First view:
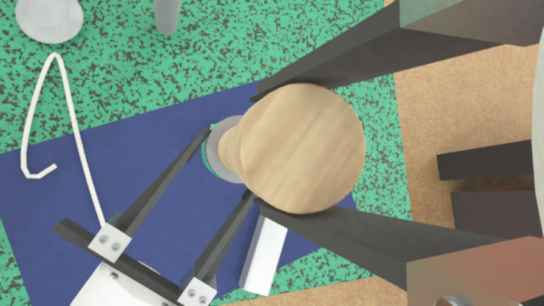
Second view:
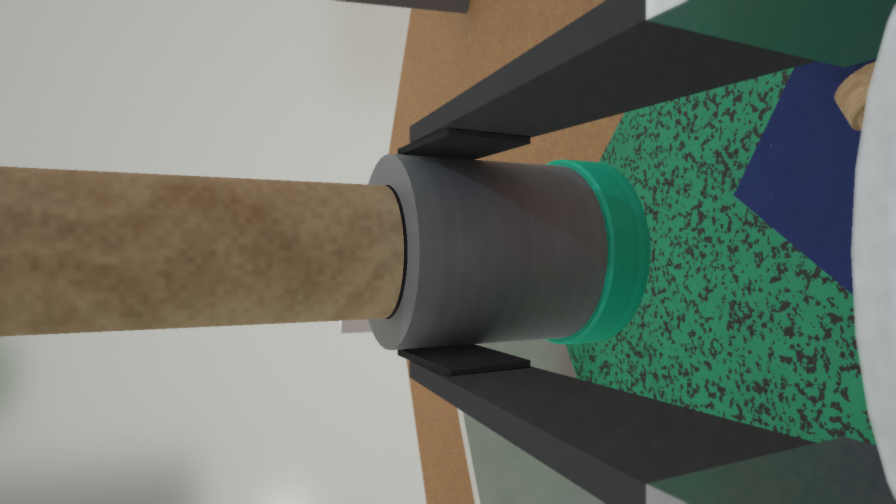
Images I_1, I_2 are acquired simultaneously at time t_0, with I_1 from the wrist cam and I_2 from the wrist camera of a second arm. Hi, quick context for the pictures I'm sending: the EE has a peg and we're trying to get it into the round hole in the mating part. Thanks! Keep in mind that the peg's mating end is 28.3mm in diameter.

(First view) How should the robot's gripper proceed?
It's lined up and straight, so guide it straight in.
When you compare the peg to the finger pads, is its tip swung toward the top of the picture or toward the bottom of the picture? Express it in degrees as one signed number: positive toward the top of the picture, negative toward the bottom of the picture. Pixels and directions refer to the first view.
0
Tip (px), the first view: (241, 149)
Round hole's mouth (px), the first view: (241, 149)
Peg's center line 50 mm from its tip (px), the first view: (255, 149)
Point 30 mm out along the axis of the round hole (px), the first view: (248, 149)
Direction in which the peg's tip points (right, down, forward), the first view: [-0.22, -0.01, 0.98]
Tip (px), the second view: (381, 252)
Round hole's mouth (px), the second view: (385, 251)
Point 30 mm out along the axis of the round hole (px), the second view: (236, 251)
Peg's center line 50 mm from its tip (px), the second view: (113, 251)
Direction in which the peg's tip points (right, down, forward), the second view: [0.92, 0.00, 0.40]
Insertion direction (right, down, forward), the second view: [0.92, 0.00, 0.40]
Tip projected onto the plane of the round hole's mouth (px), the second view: (385, 252)
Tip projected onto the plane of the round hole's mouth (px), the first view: (241, 149)
